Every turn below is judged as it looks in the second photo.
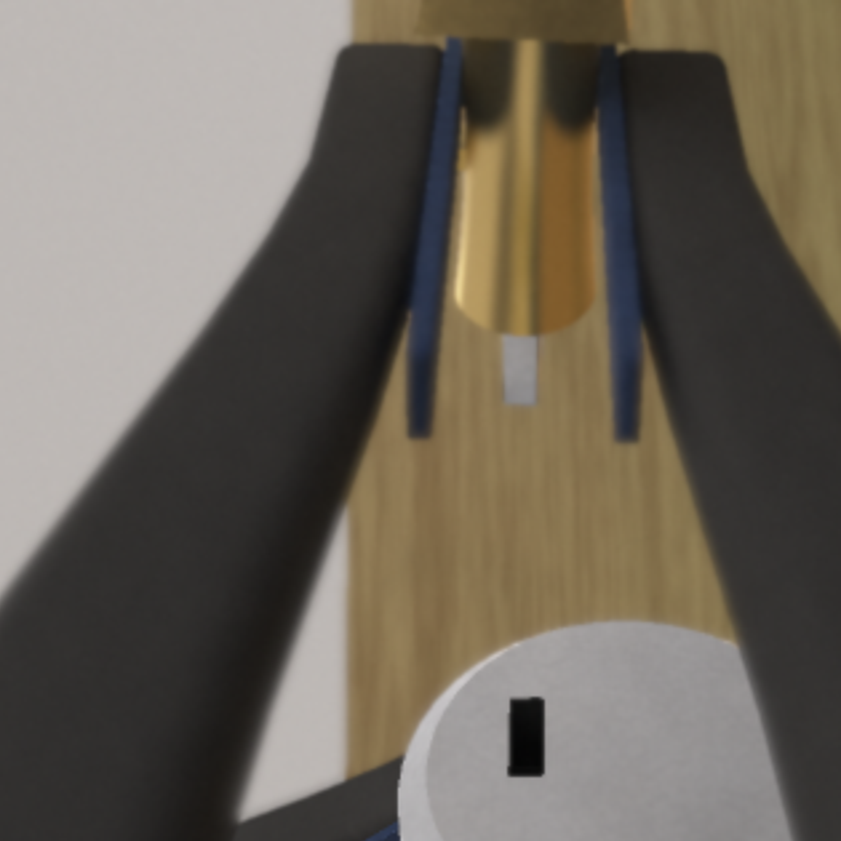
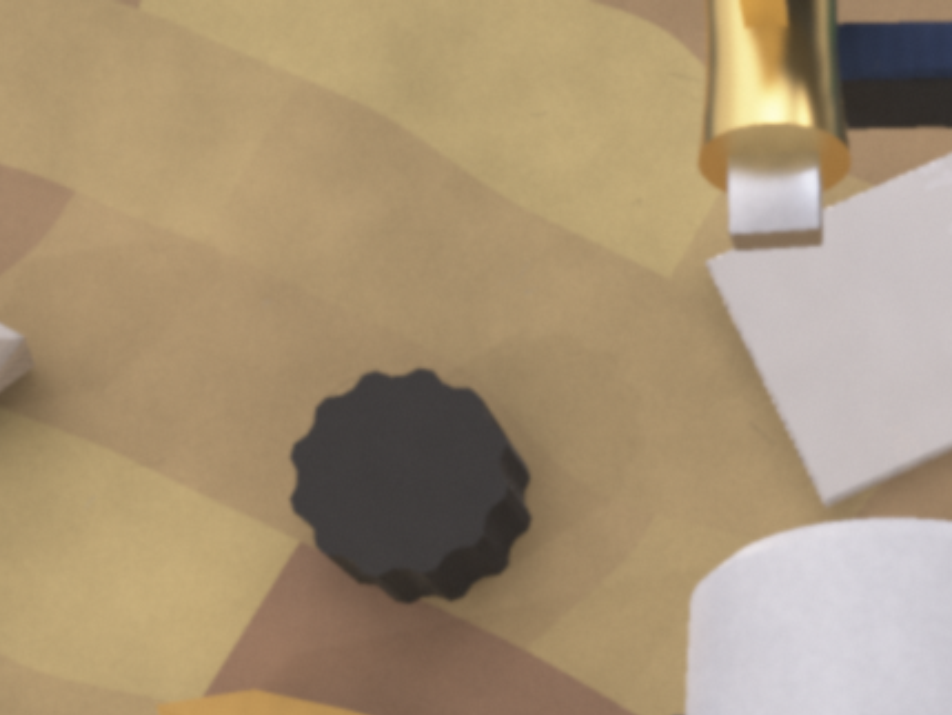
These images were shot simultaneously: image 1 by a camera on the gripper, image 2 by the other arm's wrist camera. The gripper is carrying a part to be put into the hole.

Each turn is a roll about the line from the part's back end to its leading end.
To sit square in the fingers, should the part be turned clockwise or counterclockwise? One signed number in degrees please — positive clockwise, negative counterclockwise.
3
